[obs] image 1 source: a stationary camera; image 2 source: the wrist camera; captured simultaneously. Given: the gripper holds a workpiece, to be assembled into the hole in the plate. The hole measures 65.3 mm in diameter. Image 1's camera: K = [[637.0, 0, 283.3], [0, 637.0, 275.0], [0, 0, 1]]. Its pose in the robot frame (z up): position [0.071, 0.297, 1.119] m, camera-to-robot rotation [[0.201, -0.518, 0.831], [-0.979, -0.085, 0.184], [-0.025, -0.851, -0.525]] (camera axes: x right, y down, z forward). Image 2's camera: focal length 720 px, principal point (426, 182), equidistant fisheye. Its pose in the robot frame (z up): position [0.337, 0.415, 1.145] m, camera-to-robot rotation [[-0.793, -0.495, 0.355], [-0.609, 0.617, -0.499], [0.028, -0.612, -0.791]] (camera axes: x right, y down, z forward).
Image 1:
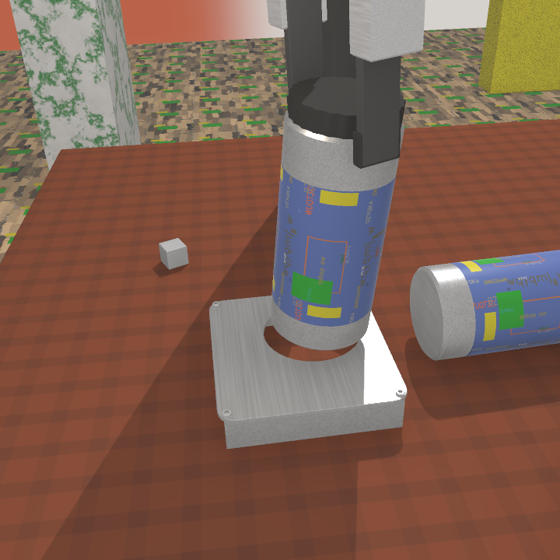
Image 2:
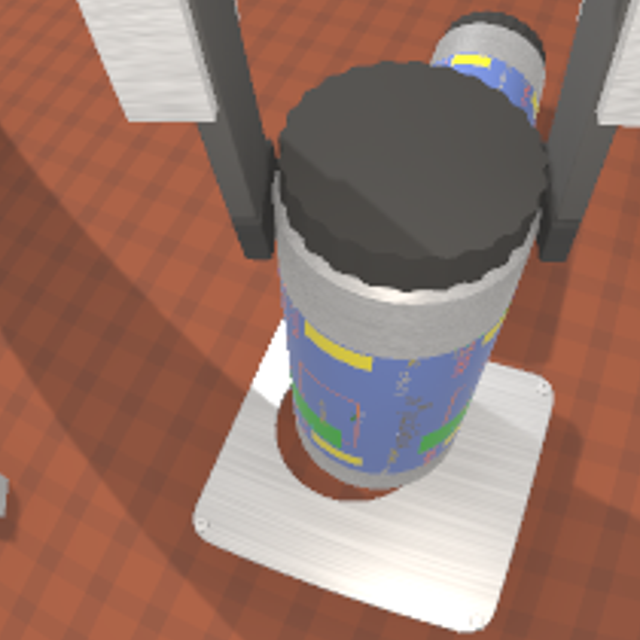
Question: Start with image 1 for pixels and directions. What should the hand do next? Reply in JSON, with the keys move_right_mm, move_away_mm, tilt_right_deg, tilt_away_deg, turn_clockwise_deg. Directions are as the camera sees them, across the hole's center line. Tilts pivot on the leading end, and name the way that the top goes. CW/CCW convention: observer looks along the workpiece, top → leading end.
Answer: {"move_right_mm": -4.7, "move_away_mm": 8.6, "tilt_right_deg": -5, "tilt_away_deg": 3, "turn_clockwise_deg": 0}
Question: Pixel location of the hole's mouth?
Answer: (311, 330)
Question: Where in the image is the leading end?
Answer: (319, 320)
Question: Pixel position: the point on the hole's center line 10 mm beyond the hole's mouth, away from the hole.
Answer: (311, 318)
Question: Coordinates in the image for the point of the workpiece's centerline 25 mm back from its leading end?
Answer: (323, 288)
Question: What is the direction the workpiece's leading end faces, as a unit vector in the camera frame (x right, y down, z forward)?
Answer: [-0.07, 0.82, 0.56]
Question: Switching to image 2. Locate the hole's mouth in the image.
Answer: (354, 424)
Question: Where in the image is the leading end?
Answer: (377, 413)
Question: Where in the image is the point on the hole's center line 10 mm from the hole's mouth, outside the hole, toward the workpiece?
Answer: (352, 416)
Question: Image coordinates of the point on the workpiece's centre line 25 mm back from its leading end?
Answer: (380, 387)
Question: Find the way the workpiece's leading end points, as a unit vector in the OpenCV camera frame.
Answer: [-0.11, 0.66, 0.75]
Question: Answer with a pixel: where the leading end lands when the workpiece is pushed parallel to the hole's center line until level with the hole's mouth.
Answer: (378, 425)
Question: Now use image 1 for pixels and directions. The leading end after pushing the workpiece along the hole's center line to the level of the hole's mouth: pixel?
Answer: (319, 338)
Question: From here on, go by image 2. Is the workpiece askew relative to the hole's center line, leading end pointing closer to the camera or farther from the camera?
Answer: closer
